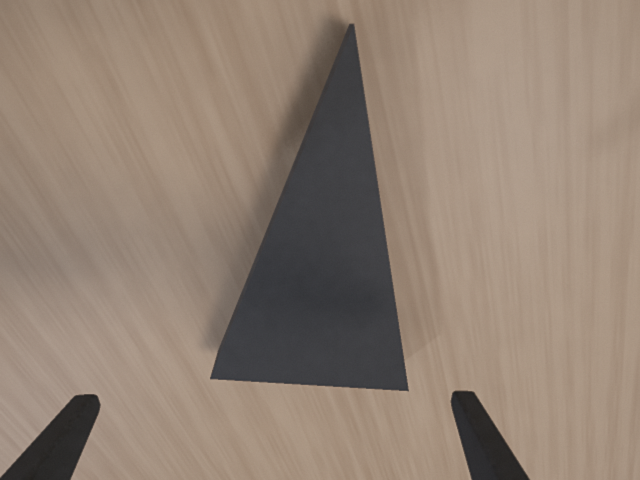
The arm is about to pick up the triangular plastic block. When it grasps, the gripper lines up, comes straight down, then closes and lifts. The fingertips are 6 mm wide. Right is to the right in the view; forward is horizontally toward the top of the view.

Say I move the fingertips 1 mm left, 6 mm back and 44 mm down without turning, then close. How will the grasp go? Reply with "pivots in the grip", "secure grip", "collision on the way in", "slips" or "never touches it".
secure grip
